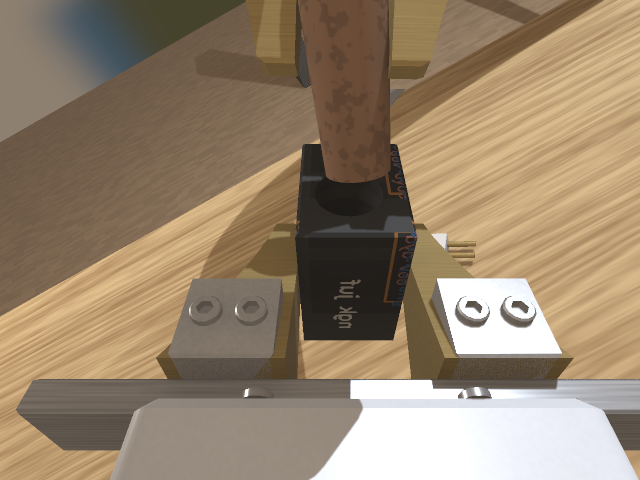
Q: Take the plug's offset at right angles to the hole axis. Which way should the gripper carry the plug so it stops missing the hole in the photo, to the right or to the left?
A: It should carry it to the left.

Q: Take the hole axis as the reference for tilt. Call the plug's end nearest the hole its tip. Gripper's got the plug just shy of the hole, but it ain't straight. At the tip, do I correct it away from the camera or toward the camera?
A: Away

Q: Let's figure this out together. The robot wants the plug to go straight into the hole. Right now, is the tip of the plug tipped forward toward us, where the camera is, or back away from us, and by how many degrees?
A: Forward toward us, 16 degrees.

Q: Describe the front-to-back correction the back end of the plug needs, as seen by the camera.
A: Leaning toward the camera

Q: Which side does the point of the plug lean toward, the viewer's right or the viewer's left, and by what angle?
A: The viewer's right, 8°
